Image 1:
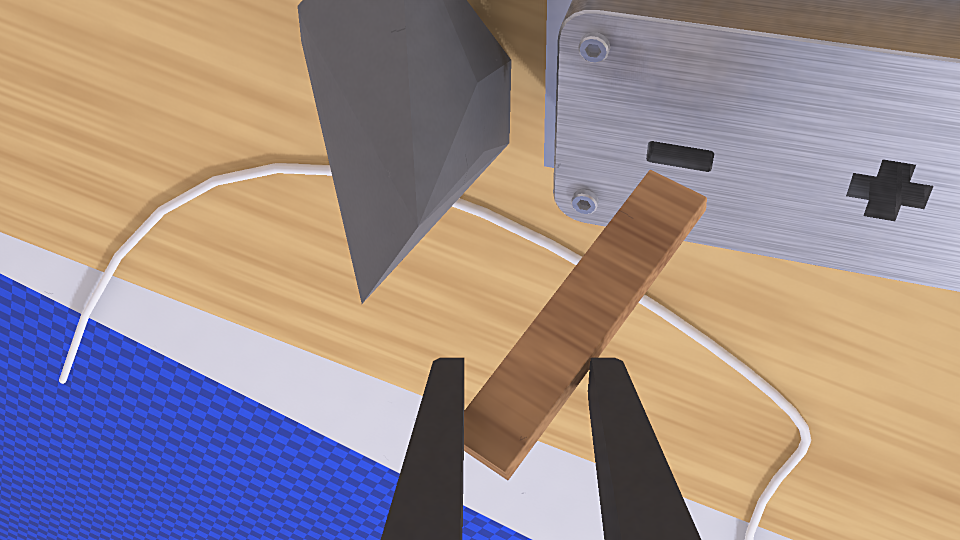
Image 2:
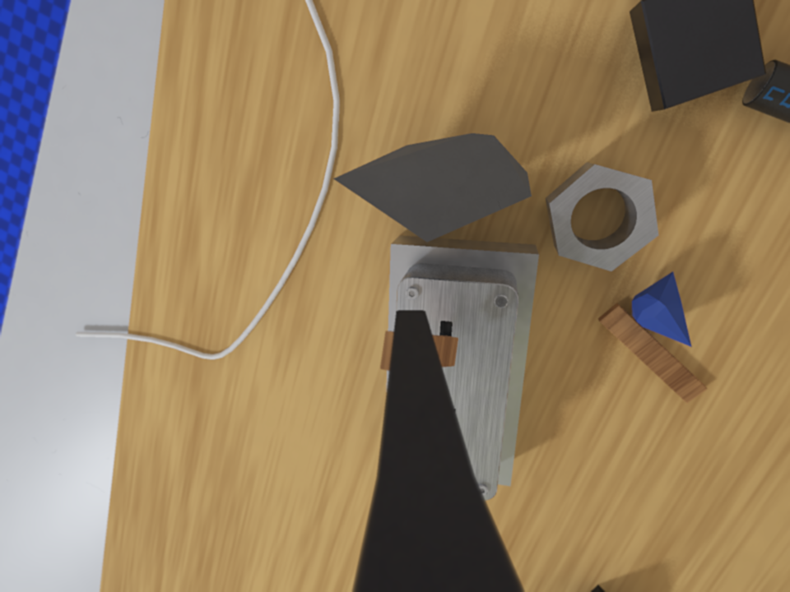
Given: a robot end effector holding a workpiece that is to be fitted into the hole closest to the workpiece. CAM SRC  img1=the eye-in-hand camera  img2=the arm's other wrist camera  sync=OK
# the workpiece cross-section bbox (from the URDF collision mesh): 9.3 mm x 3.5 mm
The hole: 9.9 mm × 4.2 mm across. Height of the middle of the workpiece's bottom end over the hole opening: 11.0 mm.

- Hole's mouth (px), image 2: (445, 334)
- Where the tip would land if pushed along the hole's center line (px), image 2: (454, 338)
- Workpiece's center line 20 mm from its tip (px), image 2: (429, 351)
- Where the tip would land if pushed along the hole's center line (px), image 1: (689, 142)
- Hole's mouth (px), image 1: (679, 156)
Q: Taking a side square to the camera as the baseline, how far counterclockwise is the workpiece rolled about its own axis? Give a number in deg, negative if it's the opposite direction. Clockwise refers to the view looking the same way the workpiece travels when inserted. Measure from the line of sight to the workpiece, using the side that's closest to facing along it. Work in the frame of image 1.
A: 19
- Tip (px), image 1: (677, 190)
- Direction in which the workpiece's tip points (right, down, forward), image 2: [0.43, 0.10, 0.90]
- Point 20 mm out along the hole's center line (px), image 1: (656, 247)
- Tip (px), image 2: (451, 351)
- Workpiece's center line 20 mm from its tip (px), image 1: (598, 295)
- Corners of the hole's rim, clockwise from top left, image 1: (648, 140), (714, 151), (711, 172), (645, 161)
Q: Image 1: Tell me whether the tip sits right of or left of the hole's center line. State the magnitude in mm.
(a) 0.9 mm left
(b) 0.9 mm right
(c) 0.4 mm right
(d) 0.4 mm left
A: b
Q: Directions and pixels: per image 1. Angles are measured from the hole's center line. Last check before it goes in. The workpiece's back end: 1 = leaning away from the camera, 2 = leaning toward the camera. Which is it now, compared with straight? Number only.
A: 1
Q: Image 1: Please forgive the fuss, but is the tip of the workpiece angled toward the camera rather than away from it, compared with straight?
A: Yes
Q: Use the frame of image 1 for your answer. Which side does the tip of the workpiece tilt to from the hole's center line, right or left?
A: Right
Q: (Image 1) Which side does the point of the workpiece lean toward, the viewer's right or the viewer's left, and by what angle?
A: The viewer's right, 20°
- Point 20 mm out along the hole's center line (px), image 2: (439, 358)
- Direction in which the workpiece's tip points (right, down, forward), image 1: [0.60, -0.74, 0.32]
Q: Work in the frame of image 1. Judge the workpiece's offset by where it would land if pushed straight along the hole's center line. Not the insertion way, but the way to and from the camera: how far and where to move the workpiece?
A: 3.1 mm farther from the camera
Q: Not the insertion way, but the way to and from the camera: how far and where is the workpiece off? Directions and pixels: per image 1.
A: 3.1 mm too close to the camera
